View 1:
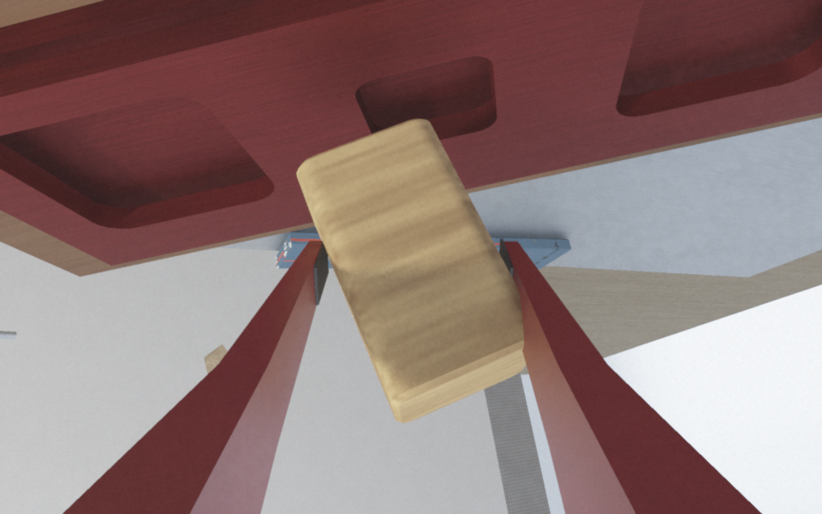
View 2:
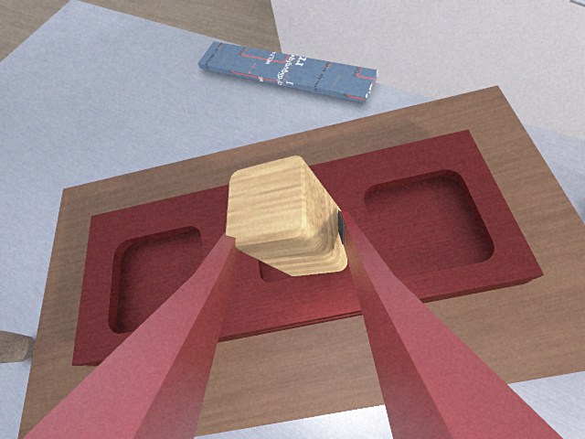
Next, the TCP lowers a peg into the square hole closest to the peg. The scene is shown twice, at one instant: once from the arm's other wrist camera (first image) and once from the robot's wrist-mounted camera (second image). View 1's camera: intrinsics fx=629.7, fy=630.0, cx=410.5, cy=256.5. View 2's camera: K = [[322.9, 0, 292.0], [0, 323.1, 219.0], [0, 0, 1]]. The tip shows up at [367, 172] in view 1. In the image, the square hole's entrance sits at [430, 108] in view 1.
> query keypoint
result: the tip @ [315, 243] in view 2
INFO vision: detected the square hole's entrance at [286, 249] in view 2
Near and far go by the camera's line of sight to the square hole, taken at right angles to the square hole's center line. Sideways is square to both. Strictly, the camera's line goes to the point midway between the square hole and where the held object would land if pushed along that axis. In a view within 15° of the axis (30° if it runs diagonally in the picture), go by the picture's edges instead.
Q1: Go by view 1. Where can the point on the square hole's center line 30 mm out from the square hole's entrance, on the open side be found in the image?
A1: [452, 223]

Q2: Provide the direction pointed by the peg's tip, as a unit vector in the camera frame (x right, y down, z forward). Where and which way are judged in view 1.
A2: [-0.40, -0.84, 0.36]

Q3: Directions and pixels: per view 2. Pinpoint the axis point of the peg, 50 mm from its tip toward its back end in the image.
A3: [264, 200]

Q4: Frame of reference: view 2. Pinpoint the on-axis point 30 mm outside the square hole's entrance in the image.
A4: [274, 226]

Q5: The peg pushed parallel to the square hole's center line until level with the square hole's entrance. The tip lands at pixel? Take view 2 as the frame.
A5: [318, 254]

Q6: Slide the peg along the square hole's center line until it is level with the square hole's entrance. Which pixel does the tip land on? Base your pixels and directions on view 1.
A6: [357, 108]

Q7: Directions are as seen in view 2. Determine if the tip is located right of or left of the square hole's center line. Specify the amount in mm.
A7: Right, 14.6 mm

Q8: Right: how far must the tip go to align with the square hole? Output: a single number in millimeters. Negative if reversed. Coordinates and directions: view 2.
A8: -14.6

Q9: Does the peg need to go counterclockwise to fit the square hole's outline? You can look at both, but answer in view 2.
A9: Yes

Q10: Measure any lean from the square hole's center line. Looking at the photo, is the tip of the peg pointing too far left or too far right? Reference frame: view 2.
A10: It's pointing too far right.

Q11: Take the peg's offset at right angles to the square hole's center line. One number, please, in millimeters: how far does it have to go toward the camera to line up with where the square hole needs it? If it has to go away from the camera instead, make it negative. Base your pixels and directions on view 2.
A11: -9.3 mm

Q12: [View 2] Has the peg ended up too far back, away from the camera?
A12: No

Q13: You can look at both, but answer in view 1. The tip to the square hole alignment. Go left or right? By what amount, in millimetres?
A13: Right, 16.6 mm

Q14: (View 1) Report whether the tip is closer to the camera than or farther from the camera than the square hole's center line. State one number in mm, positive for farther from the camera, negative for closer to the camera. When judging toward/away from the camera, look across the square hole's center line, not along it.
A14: -4.8

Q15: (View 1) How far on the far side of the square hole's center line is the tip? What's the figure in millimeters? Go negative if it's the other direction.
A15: -4.8
